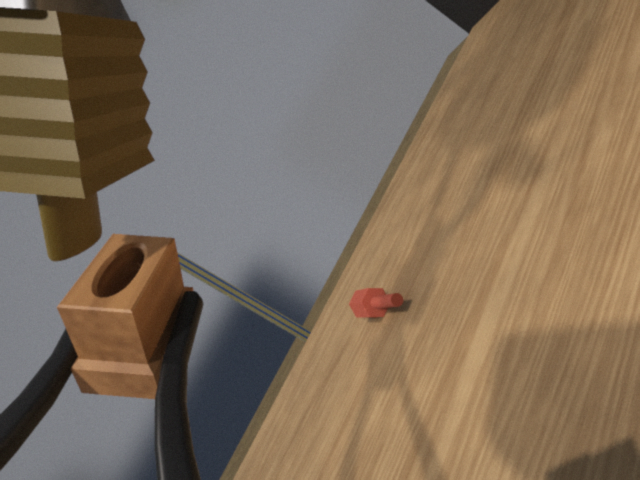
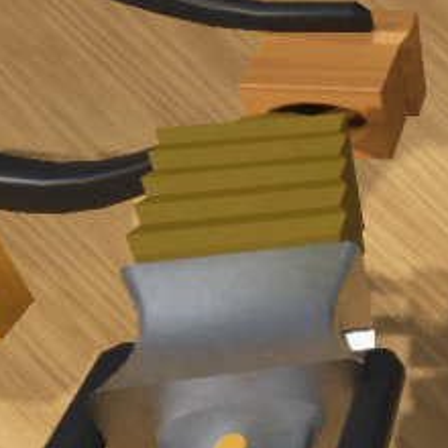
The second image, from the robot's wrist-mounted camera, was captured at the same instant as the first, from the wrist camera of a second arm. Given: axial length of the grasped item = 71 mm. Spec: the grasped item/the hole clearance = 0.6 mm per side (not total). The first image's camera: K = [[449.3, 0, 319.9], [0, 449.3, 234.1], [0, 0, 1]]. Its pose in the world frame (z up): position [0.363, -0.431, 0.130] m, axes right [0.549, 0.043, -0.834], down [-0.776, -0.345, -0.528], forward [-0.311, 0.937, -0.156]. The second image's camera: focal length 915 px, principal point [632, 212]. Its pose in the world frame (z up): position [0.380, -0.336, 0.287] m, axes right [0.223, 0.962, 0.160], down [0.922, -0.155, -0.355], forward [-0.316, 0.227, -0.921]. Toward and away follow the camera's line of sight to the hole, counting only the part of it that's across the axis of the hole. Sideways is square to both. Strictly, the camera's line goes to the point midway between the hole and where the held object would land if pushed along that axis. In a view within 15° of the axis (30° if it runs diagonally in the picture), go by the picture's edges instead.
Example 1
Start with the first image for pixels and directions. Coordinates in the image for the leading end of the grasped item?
[77, 245]
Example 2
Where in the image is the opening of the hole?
[120, 267]
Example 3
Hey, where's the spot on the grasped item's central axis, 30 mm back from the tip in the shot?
[49, 72]
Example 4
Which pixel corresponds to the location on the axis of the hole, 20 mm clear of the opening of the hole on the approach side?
[94, 180]
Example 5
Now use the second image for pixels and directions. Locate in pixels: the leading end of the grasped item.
[272, 127]
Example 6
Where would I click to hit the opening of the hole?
[316, 124]
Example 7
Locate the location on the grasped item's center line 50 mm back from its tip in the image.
[248, 375]
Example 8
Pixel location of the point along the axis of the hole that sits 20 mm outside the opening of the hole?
[280, 199]
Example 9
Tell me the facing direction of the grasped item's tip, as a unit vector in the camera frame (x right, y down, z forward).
[-0.24, -0.63, 0.74]
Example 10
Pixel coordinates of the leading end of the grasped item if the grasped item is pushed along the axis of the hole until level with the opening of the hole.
[287, 99]
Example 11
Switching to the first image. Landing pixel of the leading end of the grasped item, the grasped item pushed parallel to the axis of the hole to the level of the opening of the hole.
[89, 278]
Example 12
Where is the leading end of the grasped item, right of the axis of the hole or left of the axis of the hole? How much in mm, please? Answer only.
left, 6 mm
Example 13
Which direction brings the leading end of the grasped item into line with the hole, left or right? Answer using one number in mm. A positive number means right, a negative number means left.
6
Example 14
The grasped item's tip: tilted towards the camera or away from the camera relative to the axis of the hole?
towards
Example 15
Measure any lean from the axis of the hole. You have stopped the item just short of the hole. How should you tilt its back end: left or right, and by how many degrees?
Left, 8.4°
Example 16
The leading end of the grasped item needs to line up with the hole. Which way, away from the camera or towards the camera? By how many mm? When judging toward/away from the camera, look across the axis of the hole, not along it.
0 mm
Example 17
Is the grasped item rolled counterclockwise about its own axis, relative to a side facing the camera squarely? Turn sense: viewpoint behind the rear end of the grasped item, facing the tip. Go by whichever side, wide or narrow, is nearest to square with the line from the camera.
no
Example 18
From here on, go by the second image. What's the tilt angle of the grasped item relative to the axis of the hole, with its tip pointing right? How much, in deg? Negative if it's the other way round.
-12.0
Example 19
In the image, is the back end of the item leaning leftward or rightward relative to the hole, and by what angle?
Rightward, 12.0°
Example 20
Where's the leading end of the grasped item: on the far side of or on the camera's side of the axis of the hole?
camera's side
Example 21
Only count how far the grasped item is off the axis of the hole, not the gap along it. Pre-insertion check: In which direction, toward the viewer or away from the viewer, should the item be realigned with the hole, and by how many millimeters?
Away from the viewer, 2 mm
